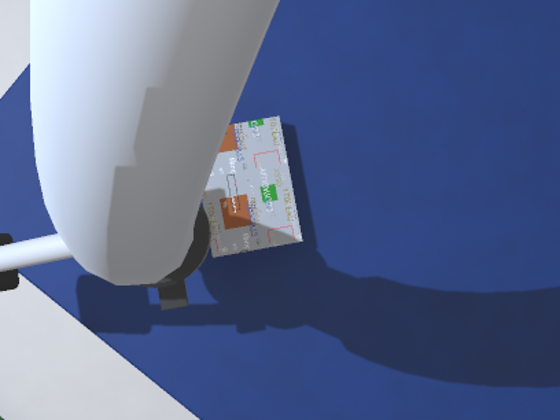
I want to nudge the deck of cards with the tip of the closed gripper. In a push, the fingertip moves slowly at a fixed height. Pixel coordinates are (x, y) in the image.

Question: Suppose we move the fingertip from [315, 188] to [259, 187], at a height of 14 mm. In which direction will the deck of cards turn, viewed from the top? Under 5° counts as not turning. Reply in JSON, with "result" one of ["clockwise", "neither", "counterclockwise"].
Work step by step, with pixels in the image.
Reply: In the image, it goes mostly left.
The center of mass is at [245, 187].
The push's line passes through the center of mass.
Pushing left, through the center of mass, slides it with almost no turn.
Answer: {"result": "neither"}
